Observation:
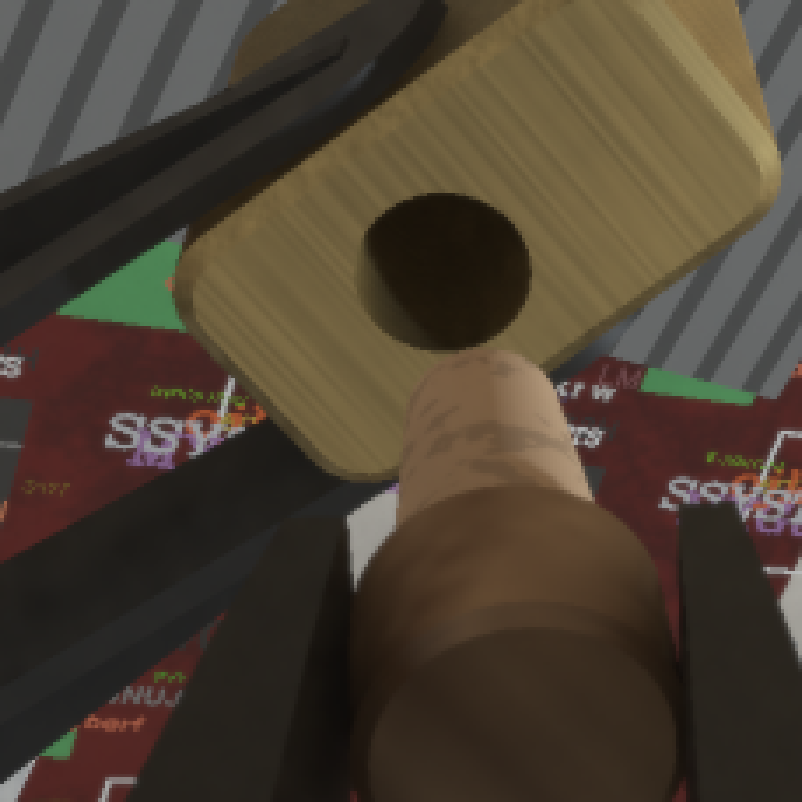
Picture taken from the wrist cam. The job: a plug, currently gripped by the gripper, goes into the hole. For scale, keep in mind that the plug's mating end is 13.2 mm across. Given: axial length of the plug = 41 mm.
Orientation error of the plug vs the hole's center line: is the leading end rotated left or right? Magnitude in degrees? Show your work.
Leading end at [482, 417]
30 mm back along its center line: [511, 649]
If it were straight, that would be at [480, 654]
The difference has a component of 30.2 px right
At about 17.5 px/mm, that's 30.2 / 17.5 = 1.7 mm
Its rear end leans asin(1.7 / 30) = 3° that way, so its leading end points left
=> Left, 3°

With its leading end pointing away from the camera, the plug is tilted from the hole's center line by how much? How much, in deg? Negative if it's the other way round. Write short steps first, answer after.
If it were straight, the plug would be seen about 27° from end-on
It's seen about 27° from end-on
Its rear end leans 27 - 27 = 0°
=> 0

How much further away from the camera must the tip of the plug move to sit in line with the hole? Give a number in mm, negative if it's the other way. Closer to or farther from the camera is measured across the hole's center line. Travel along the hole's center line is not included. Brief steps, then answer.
Leading end at [482, 417], hole at [443, 273]
Gap along the axis ≈ 25.1 mm
Pushed straight in, it lands at [484, 269]
Its miss has a component of 4.6 px toward the camera
Scale that way ≈ 11.79 px/mm
Offset = 4.6 / 11.79 = 0.4 mm
=> 0.4

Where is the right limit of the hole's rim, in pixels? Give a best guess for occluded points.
[531, 275]

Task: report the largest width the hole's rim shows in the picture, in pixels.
178 px

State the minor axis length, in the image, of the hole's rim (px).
159 px

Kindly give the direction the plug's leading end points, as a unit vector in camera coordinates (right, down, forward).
[-0.21, -0.39, 0.90]

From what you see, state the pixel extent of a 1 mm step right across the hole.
13.1

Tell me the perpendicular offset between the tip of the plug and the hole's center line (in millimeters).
3.1 mm
